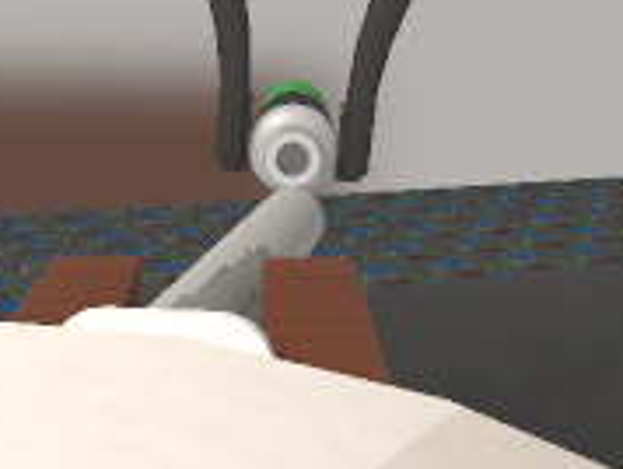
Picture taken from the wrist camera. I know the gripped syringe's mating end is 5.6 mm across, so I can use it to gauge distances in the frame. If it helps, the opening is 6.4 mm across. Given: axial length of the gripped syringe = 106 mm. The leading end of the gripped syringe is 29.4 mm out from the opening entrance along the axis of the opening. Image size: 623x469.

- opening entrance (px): (292, 159)
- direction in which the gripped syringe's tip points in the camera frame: [0.13, -0.27, 0.96]
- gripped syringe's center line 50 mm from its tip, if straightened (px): (306, 274)
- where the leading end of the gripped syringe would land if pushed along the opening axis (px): (303, 181)
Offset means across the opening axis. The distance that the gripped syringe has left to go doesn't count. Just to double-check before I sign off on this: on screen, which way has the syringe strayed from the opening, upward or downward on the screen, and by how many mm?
Downward, 4.0 mm
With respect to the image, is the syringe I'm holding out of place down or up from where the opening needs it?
down
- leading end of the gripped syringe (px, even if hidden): (303, 206)
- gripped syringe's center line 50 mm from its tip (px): (247, 272)
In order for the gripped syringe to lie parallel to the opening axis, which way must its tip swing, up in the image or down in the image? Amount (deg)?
0°
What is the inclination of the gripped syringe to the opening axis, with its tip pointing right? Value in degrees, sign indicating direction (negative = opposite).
8
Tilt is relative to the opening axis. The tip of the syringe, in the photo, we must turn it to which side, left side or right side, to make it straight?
left
